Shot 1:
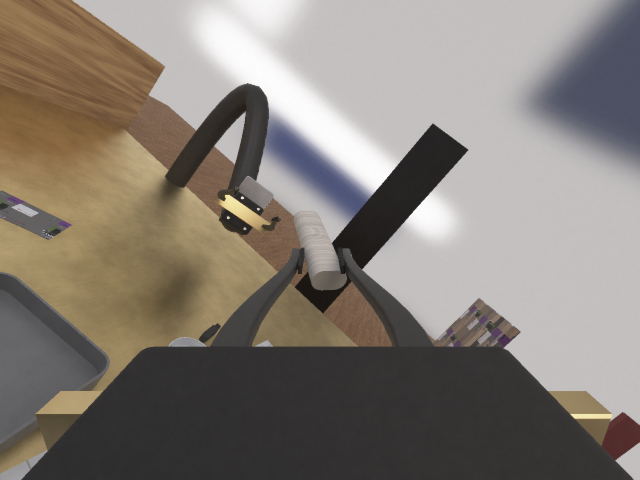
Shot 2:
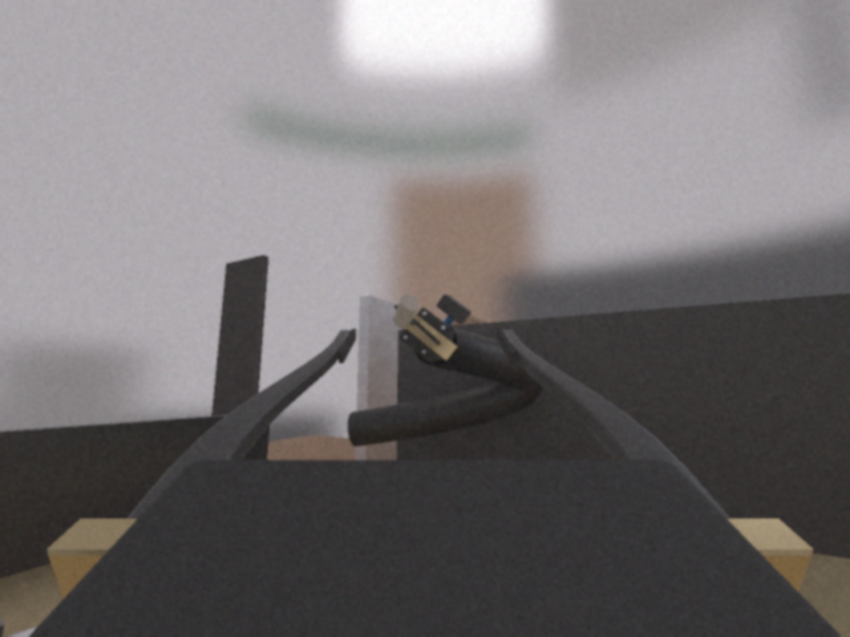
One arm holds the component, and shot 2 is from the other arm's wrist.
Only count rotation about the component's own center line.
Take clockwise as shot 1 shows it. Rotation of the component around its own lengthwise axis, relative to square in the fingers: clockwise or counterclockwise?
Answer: clockwise

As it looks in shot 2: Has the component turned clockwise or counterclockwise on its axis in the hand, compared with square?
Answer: counterclockwise

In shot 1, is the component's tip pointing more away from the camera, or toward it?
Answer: away

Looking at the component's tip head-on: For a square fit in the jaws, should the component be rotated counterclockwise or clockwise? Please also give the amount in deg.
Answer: clockwise, 9°

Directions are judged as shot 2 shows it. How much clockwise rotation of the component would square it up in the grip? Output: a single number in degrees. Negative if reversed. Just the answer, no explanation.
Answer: 9
